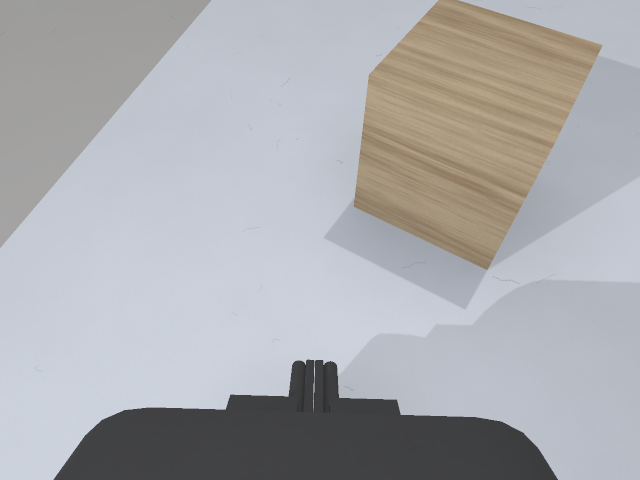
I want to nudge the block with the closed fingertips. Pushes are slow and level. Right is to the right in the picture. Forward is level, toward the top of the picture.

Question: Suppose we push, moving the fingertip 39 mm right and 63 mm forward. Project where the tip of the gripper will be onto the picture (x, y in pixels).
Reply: (430, 206)

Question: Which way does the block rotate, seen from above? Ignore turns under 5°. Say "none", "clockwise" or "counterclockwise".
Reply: none
